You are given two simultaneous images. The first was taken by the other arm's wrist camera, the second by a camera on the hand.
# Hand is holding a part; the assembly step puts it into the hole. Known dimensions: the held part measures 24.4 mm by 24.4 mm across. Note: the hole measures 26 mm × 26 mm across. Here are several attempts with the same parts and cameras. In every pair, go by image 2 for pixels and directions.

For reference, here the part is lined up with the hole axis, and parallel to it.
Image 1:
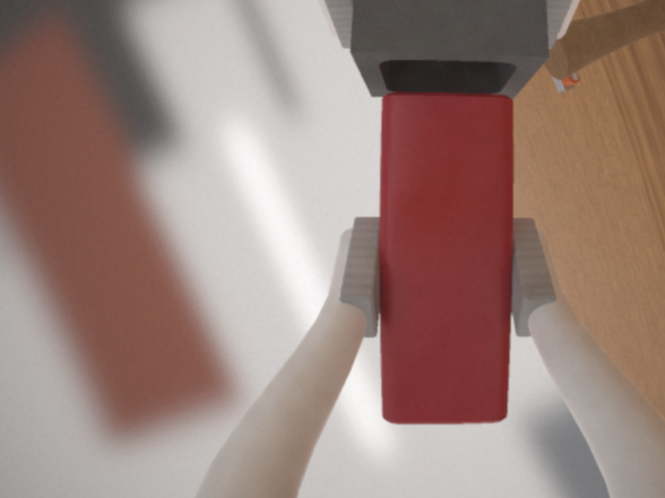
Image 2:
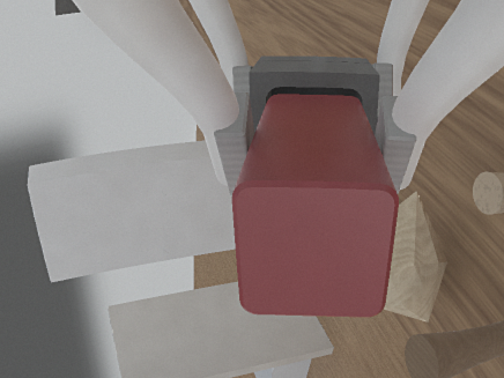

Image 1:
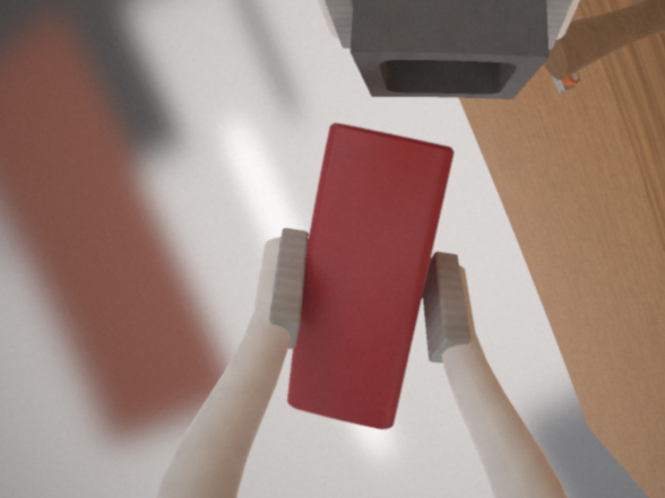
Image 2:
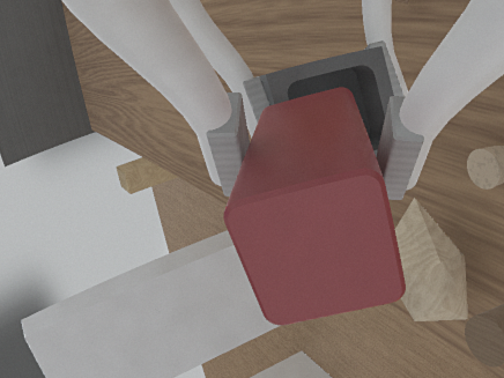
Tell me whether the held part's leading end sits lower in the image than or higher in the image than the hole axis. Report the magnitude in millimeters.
Lower, 6 mm
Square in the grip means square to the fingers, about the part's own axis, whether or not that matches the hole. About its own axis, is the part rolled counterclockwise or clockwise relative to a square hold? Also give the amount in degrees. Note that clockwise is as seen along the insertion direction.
Counterclockwise, 17 degrees
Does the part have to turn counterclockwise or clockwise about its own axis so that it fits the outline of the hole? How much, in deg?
Clockwise, 1 degree

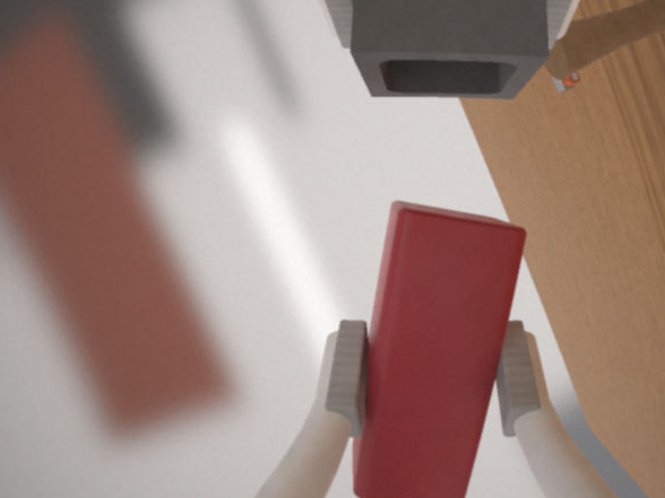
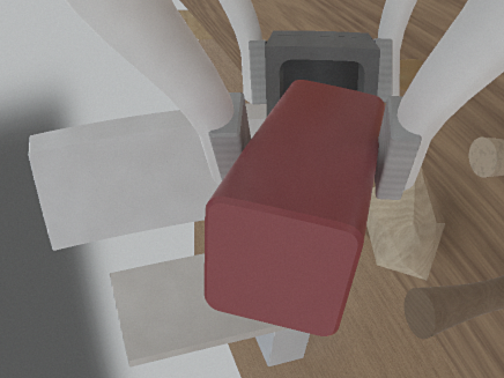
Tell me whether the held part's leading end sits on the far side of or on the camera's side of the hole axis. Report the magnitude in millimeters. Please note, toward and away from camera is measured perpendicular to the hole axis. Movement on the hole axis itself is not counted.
0 mm
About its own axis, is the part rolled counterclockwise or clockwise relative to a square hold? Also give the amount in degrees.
Clockwise, 8 degrees
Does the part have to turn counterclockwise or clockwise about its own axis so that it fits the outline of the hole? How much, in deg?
Counterclockwise, 8 degrees

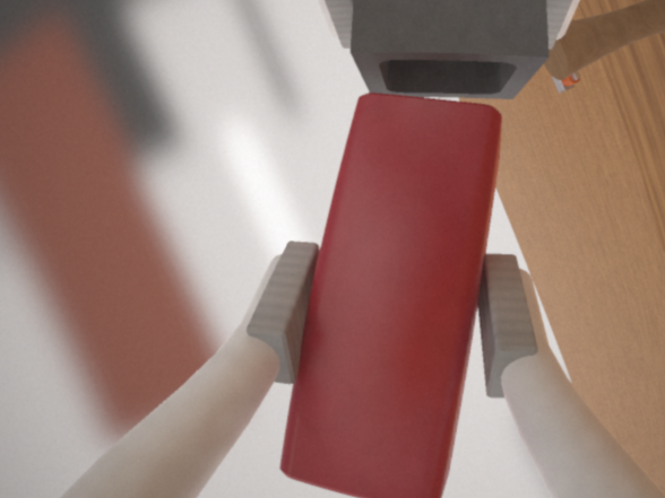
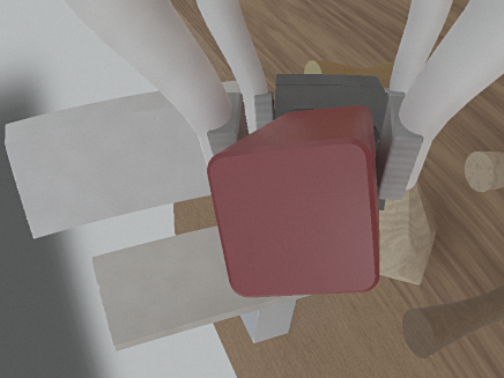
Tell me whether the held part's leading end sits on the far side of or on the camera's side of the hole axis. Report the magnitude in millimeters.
Camera's side, 9 mm
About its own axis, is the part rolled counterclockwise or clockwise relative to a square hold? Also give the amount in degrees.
Counterclockwise, 8 degrees
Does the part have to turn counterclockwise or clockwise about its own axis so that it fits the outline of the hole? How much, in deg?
Clockwise, 9 degrees

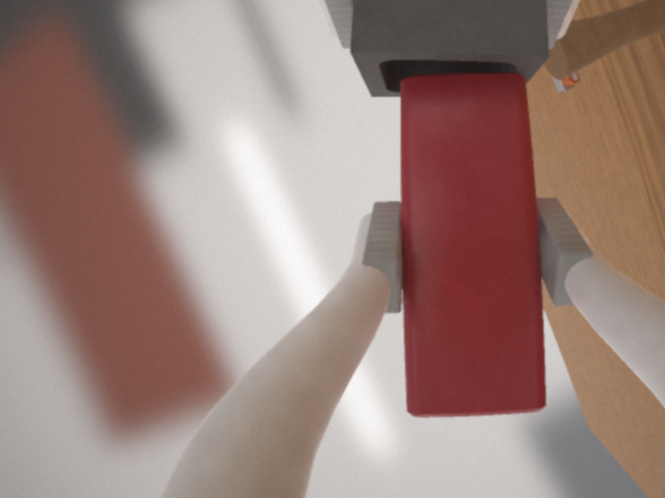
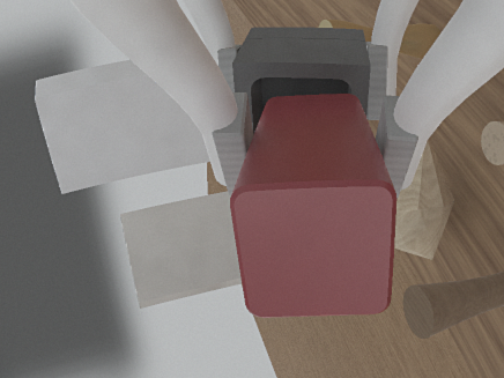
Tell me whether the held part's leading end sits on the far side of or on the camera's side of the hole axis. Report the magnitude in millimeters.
Far side, 3 mm
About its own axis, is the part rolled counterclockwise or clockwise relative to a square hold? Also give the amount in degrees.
Counterclockwise, 4 degrees
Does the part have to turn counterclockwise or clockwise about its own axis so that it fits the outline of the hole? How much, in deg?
Clockwise, 4 degrees

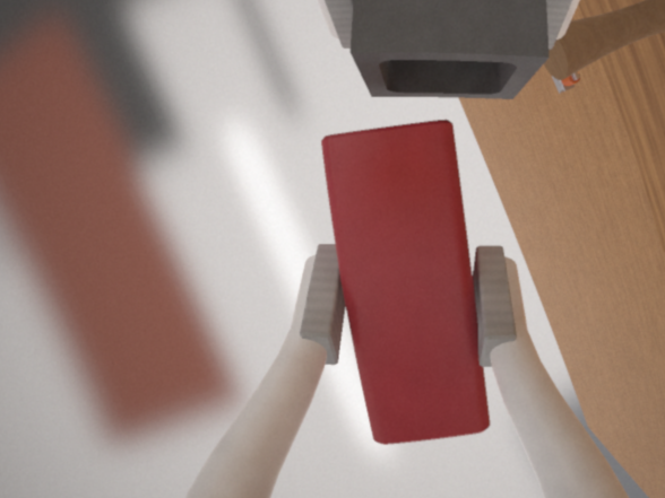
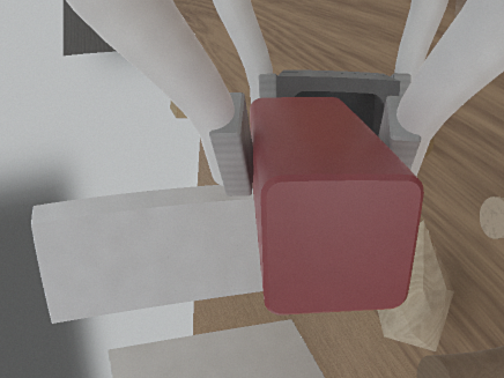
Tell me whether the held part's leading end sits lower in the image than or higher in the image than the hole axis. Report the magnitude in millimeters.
0 mm
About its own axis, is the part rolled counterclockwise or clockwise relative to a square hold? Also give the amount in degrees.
0 degrees
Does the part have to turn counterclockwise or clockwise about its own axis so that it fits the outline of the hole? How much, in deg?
0 degrees
